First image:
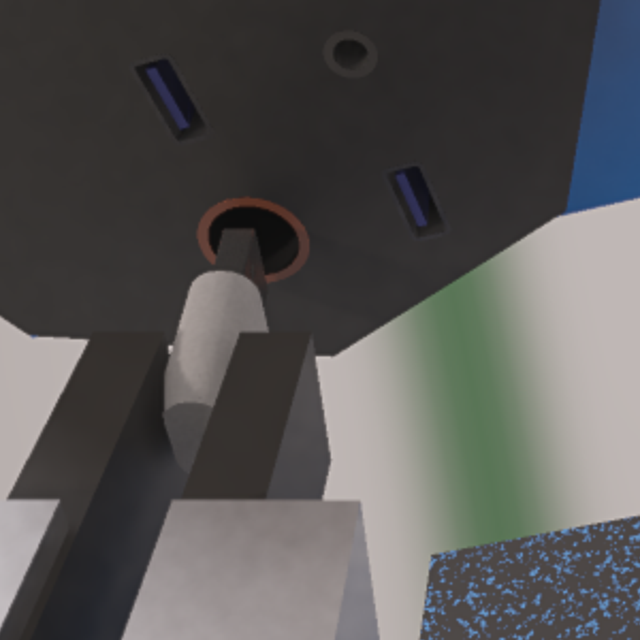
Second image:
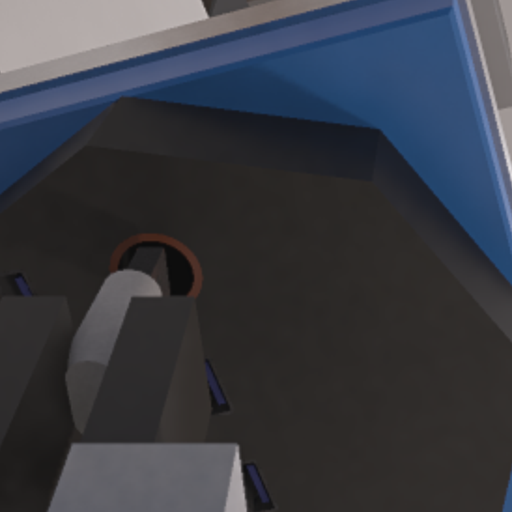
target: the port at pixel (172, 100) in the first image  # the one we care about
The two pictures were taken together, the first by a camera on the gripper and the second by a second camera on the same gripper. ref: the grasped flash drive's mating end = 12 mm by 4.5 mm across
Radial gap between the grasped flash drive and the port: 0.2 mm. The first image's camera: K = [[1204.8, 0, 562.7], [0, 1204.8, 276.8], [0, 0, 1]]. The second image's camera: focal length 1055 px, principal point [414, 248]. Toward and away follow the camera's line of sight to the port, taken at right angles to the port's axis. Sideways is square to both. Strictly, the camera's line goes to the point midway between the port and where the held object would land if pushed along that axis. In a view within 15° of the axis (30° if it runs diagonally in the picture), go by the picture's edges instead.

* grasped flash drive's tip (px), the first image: [246, 260]
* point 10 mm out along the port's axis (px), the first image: [155, 144]
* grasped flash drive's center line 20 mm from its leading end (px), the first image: [221, 358]
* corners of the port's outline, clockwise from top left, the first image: [133, 66], [167, 57], [210, 133], [177, 141]
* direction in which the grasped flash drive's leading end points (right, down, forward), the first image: [-0.03, -0.66, 0.75]
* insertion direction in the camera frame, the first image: [-0.03, -0.66, 0.75]
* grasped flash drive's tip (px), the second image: [155, 277]
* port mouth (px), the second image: [207, 387]
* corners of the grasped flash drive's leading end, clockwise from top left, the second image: [137, 246], [164, 247], [172, 307], [146, 306]
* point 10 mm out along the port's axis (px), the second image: [196, 421]
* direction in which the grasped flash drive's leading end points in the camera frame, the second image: [0.03, -0.49, 0.87]
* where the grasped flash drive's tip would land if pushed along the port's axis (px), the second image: [159, 268]
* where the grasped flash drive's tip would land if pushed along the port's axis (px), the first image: [250, 246]

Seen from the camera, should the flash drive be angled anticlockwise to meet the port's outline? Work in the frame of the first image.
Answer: Yes

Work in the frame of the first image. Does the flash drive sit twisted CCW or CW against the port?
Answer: It sits twisted 15.3° CW.

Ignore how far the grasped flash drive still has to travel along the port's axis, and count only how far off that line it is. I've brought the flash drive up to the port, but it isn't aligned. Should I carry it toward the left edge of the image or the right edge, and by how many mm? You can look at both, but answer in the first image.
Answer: The left edge, 15.8 mm

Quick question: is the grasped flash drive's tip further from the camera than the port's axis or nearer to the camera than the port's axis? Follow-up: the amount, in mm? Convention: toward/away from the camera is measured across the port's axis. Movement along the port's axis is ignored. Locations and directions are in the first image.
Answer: 20.8 mm further

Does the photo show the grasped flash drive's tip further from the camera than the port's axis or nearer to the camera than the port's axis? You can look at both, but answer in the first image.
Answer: further

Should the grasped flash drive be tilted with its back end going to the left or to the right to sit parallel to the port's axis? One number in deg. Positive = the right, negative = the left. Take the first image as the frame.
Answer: -0.3

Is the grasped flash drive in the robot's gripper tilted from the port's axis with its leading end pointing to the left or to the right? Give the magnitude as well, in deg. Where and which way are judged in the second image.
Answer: 0.3° right

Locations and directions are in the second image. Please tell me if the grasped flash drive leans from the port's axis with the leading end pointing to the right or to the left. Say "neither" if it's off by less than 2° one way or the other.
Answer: neither
